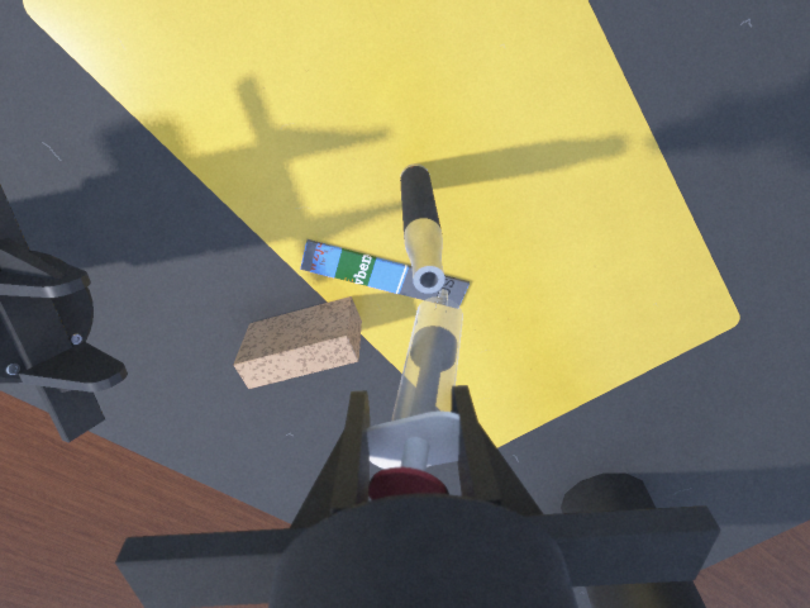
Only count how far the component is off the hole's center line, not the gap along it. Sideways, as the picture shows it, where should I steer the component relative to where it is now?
Further left
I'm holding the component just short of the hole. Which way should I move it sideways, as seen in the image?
Left.
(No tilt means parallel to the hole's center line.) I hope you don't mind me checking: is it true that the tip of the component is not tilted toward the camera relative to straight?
No
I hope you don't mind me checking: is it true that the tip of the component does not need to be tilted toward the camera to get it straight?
Yes
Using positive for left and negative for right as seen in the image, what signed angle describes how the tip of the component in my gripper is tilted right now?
-11°
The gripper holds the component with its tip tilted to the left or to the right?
The tip is tilted to the right.
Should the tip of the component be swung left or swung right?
It should be swung left.
